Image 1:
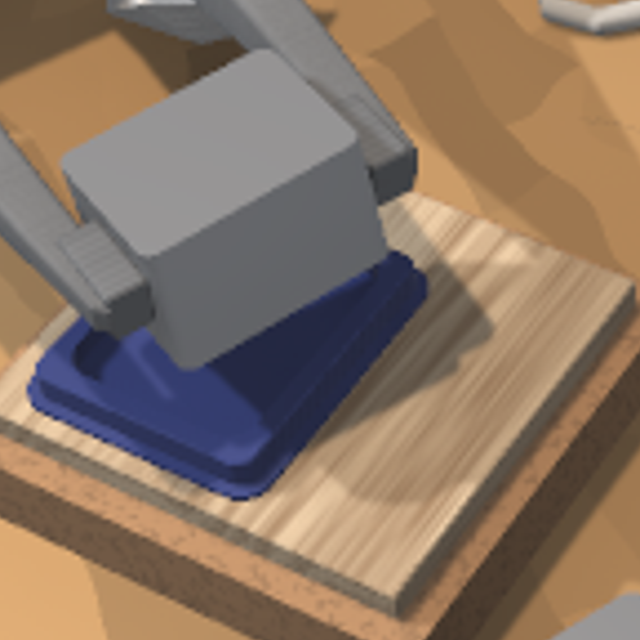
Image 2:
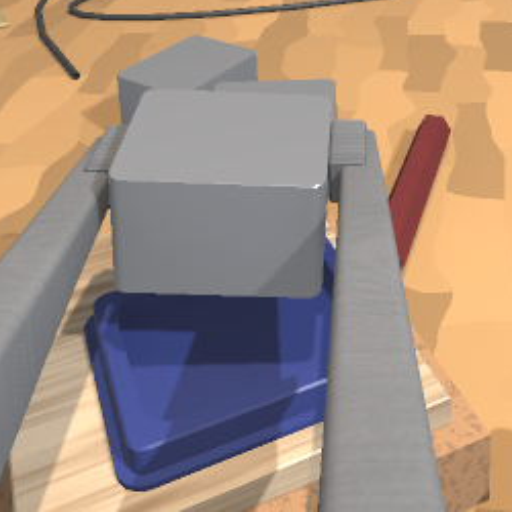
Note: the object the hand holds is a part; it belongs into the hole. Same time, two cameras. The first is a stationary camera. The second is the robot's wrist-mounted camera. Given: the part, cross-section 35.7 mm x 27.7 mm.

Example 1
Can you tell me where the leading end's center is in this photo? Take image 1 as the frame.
[245, 263]
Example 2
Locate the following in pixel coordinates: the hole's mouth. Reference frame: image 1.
[226, 314]
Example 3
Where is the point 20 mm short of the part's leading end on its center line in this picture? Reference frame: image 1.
[212, 163]
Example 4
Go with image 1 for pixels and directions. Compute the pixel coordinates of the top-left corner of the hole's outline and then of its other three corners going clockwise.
[216, 193], [390, 265], [238, 445], [58, 364]
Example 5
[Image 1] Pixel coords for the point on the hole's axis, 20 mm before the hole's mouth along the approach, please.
[208, 221]
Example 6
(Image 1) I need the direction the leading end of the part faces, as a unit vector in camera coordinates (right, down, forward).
[0.13, 0.67, 0.73]
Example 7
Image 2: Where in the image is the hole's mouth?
[241, 322]
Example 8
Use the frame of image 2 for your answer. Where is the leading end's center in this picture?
[228, 239]
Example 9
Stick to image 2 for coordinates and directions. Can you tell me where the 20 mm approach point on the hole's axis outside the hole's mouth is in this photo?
[235, 227]
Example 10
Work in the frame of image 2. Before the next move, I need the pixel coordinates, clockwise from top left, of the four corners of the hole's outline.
[111, 301], [312, 240], [379, 343], [147, 429]
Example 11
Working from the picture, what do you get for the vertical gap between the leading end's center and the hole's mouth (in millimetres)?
13.9 mm
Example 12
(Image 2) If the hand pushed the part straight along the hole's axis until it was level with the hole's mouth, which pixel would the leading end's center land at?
[232, 303]
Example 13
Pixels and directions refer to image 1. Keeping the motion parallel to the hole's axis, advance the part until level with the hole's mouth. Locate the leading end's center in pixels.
[256, 326]
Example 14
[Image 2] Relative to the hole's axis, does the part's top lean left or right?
Right
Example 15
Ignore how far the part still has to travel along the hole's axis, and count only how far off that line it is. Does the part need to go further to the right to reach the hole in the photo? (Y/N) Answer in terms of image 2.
Y
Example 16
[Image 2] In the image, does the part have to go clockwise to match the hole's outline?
No.
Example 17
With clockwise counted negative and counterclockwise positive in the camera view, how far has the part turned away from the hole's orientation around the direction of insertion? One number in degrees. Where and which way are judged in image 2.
-25°
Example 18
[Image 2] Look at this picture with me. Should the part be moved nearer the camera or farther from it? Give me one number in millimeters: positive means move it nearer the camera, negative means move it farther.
+5.4 mm
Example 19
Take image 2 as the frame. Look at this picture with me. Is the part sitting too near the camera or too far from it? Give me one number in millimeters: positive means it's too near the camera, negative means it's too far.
-5.4 mm
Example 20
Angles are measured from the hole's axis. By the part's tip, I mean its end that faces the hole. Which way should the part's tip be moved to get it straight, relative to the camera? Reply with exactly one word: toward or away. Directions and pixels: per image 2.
toward
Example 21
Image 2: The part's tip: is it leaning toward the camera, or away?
away
